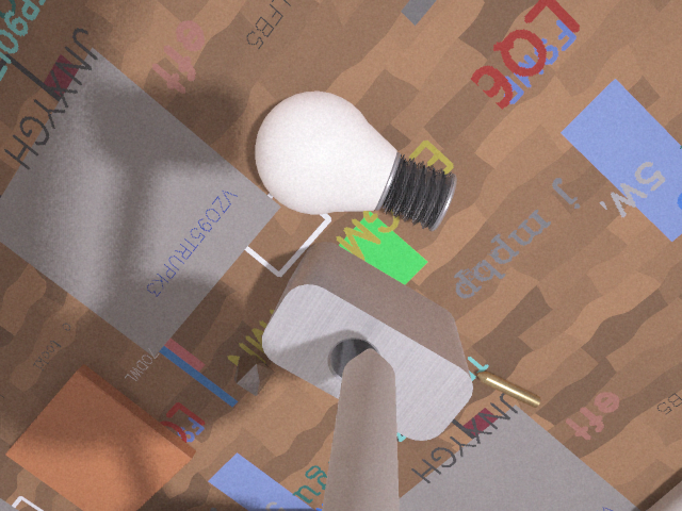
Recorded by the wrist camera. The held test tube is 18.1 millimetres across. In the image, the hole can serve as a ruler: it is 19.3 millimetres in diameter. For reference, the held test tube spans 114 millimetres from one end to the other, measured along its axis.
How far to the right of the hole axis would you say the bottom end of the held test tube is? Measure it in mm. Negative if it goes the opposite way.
6
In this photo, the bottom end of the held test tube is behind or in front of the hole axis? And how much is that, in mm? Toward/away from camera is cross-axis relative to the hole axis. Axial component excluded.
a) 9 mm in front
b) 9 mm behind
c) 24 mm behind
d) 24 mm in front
a
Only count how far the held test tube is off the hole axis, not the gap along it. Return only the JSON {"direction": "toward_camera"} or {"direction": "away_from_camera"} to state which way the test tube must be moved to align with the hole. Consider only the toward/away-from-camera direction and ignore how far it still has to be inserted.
{"direction": "away_from_camera"}
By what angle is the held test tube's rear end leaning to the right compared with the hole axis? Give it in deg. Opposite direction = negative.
0
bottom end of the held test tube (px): x=370, y=353
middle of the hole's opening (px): x=354, y=361
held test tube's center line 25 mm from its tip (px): x=367, y=392
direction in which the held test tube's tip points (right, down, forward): [0.09, -0.33, 0.94]
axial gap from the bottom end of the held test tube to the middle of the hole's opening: 8 mm
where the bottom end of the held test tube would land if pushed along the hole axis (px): x=370, y=343
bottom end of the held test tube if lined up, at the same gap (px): x=353, y=373
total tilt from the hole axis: 0°
